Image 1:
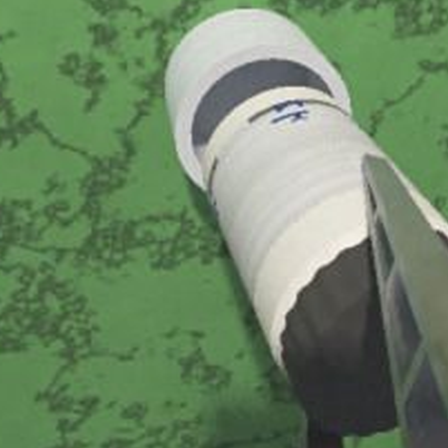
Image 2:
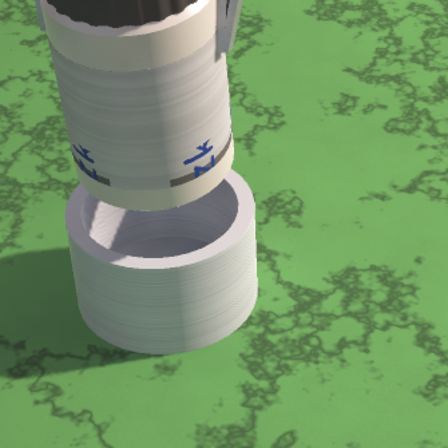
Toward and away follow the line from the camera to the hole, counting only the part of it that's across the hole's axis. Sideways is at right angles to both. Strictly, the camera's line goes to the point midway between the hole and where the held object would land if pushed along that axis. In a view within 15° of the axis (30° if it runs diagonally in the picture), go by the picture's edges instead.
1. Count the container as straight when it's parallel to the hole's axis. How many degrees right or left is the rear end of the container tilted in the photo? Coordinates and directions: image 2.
2° left.
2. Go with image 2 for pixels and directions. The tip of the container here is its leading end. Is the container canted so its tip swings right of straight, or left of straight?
Right
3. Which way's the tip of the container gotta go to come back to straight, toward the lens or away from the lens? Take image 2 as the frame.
Toward
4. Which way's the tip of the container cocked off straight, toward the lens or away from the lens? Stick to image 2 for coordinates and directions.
Away
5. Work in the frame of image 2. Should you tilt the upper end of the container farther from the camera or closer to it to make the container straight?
farther
